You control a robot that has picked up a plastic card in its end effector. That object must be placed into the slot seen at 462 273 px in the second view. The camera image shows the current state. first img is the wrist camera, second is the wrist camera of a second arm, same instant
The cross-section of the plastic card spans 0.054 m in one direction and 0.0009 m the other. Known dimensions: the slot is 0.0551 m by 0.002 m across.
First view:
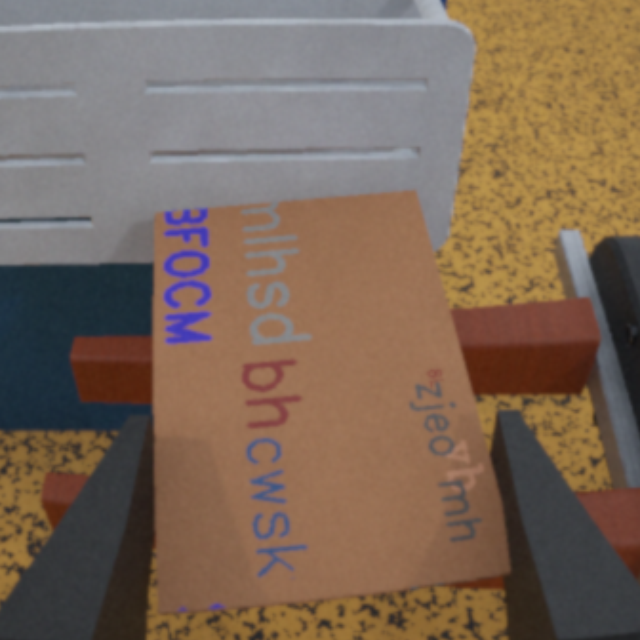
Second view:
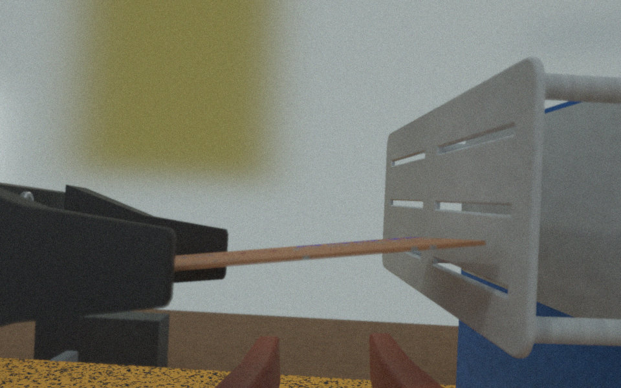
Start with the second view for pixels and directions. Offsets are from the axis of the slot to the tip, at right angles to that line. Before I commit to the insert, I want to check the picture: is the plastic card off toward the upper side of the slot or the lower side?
It's off toward the upper side in the picture.
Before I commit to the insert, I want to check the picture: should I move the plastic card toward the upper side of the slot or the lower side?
Move it toward the lower side in the picture.
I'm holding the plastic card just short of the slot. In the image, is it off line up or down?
up
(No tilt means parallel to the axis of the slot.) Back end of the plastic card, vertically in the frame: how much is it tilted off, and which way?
7°, down
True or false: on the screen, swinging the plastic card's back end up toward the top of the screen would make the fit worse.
False
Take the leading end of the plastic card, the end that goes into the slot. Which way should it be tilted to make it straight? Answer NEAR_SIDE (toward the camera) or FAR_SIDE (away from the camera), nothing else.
NEAR_SIDE
